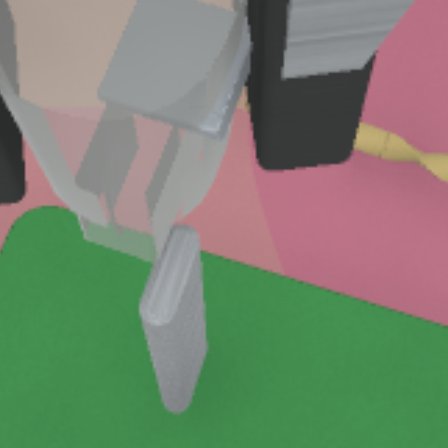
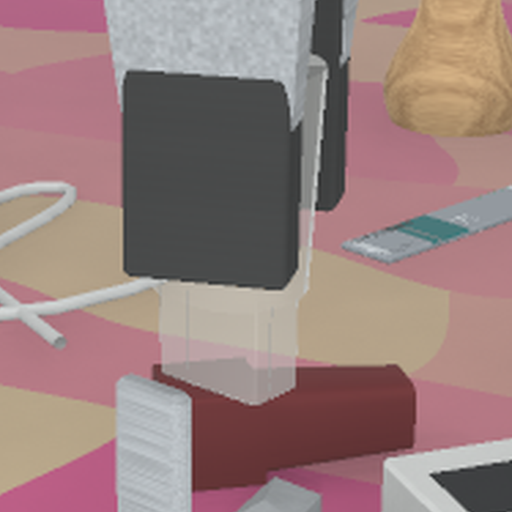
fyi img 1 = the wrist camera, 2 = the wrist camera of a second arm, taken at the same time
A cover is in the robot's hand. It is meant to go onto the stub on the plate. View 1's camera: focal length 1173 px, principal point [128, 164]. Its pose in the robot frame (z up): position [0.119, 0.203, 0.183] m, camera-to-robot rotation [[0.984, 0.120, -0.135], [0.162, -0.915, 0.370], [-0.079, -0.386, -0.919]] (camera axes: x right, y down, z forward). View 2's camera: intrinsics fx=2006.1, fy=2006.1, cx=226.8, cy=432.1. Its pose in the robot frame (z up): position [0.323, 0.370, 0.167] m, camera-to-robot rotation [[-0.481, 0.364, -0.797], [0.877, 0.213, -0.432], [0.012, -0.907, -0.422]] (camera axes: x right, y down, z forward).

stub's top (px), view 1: [169, 270]
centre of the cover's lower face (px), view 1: [146, 185]
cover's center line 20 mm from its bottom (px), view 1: [133, 110]
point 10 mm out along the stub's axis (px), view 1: [164, 241]
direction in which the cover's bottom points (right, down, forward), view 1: [0.08, 0.39, 0.92]
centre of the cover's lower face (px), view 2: [227, 380]
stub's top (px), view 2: [153, 385]
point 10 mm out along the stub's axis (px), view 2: [153, 316]
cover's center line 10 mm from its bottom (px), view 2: [228, 311]
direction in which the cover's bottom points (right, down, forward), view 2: [-0.01, 0.91, 0.42]
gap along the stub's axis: 1 mm
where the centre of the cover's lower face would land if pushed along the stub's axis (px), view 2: [227, 389]
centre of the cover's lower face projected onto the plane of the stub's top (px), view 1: [147, 189]
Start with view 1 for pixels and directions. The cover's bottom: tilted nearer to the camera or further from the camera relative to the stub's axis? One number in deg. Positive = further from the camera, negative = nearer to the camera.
0
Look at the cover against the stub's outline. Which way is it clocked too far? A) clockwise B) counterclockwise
A
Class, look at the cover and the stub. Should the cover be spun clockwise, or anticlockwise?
anticlockwise
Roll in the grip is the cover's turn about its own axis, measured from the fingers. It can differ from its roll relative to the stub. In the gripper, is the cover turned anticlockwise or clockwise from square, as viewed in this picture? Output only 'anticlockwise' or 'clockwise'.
clockwise
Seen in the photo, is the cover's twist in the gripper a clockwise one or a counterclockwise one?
It's a clockwise twist.
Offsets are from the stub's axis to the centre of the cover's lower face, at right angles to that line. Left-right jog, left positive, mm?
-1 mm
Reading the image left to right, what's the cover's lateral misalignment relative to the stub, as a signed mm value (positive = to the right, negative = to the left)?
-1 mm
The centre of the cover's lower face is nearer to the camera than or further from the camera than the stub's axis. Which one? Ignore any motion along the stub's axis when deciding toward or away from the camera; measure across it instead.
further
